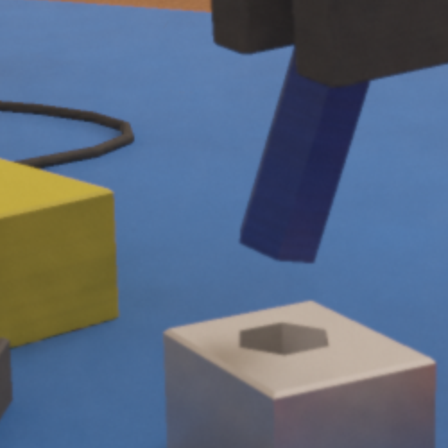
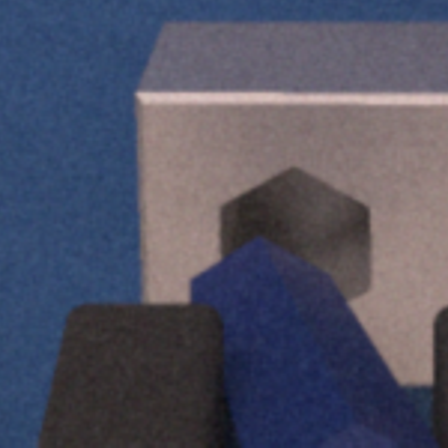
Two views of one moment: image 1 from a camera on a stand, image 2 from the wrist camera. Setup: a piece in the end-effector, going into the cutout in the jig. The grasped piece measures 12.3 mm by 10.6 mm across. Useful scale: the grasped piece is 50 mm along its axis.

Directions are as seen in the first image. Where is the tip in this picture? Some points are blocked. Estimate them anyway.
(276, 246)
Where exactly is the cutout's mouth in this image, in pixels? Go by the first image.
(283, 338)
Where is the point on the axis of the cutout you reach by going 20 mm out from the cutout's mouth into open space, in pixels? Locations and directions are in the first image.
(280, 200)
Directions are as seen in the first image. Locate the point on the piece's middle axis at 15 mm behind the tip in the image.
(306, 146)
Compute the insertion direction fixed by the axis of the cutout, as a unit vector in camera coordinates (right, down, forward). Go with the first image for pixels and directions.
[0.04, 0.97, 0.23]
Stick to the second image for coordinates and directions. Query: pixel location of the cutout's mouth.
(295, 248)
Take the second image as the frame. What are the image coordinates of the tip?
(260, 317)
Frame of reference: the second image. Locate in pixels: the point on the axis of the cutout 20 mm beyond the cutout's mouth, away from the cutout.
(276, 366)
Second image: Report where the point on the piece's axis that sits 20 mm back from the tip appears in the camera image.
(290, 387)
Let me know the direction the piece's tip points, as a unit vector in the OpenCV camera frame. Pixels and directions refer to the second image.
[-0.13, 0.05, 0.99]
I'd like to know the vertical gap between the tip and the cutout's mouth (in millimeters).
13.0 mm
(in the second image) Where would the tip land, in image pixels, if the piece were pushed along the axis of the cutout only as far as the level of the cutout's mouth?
(273, 245)
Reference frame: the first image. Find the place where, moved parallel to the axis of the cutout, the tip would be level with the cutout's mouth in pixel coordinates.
(278, 334)
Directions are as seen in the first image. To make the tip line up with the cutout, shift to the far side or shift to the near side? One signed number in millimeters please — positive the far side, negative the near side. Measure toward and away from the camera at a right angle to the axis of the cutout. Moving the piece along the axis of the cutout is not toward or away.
-1.6
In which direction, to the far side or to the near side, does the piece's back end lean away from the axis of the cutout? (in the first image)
near side
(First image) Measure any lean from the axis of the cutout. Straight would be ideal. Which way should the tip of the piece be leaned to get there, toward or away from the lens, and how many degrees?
Toward the lens, 3°
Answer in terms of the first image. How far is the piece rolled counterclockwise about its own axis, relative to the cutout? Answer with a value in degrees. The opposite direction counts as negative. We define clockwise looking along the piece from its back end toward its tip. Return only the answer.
-1
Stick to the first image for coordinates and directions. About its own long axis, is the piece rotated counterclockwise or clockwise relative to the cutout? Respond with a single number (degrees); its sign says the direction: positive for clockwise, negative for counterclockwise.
1
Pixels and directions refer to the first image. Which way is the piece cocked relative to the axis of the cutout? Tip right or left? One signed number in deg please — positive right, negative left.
-17
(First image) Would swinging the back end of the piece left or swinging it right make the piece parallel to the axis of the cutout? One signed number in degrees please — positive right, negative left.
-17
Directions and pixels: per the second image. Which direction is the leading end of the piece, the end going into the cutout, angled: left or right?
left
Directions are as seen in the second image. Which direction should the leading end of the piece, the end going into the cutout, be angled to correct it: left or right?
right
